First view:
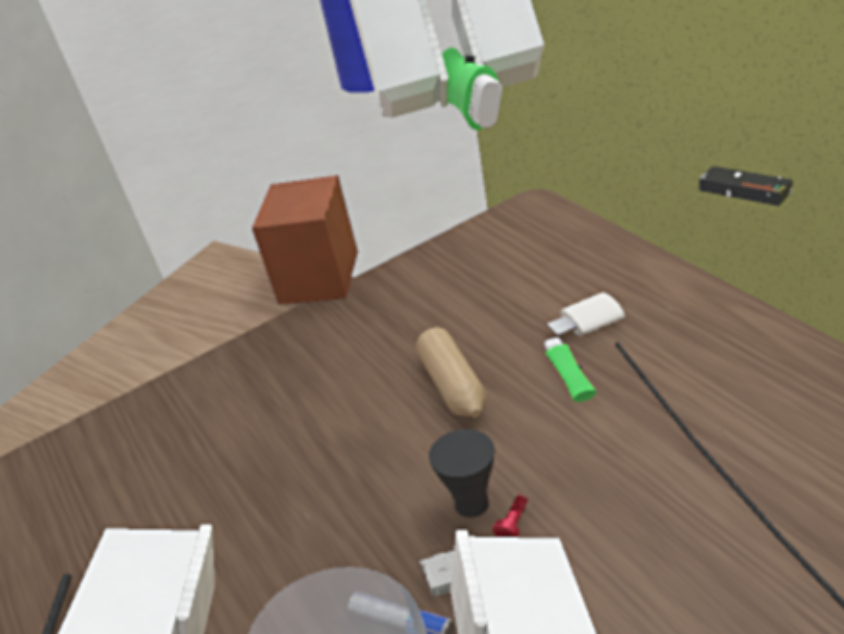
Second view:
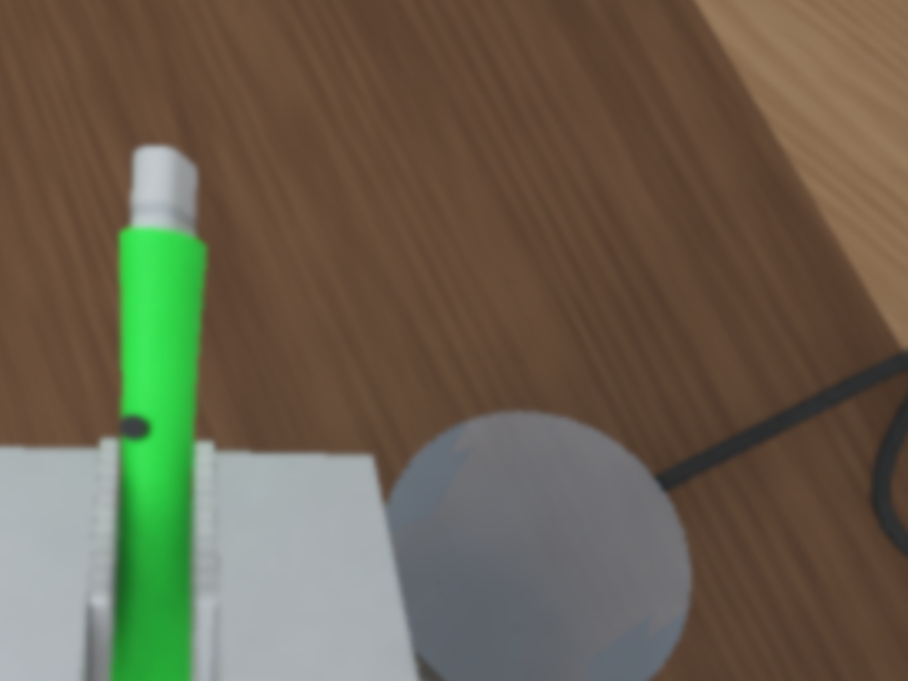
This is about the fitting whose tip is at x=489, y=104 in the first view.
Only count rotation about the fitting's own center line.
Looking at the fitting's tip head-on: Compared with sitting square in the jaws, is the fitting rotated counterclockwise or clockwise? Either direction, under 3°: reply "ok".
clockwise
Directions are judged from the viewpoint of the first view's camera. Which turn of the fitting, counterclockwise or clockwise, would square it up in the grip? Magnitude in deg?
counterclockwise, 20.6°
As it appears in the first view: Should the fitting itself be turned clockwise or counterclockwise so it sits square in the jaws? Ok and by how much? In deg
counterclockwise, 20.6°
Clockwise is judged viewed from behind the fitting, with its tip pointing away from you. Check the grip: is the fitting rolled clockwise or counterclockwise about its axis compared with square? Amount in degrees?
counterclockwise, 20.6°
